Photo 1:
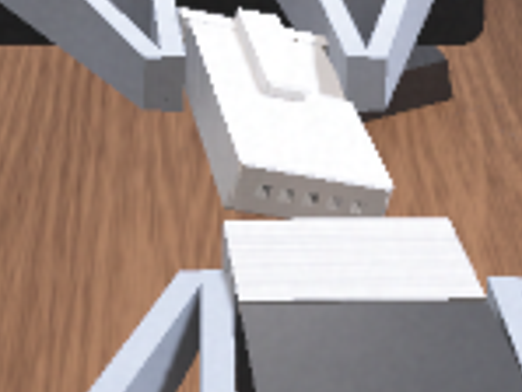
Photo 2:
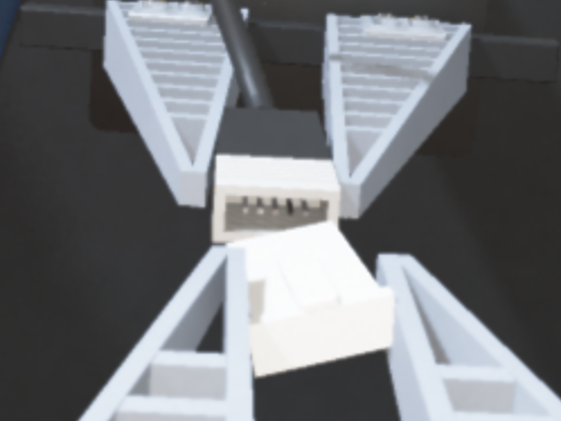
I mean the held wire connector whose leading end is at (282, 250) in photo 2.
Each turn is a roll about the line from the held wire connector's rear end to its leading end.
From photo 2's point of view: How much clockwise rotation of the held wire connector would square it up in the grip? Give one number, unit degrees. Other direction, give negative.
14

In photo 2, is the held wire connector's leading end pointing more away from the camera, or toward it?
Away
